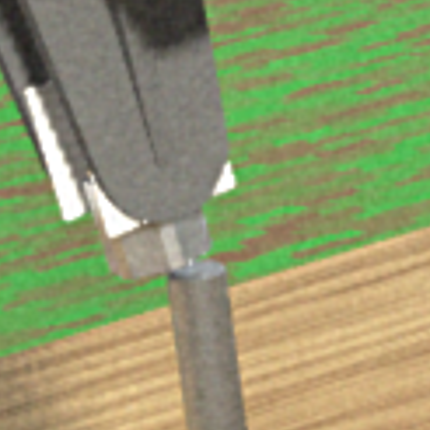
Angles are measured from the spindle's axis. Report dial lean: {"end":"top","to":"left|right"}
{"end":"top","to":"left"}

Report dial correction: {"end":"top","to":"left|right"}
{"end":"top","to":"right"}

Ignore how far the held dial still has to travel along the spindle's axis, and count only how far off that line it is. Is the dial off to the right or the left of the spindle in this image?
The left

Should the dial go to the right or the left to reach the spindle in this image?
The right

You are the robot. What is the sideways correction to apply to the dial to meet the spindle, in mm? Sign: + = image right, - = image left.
+4.5 mm
